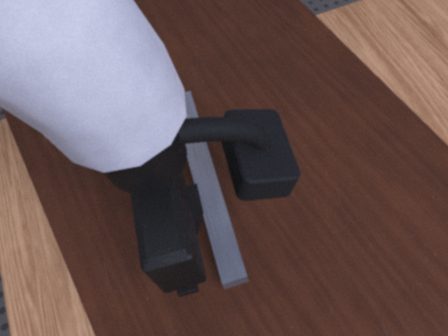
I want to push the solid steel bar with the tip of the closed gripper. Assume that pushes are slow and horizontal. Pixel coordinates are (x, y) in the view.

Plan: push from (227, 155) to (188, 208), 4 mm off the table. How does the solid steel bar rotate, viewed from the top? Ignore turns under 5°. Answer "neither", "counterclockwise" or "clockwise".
neither
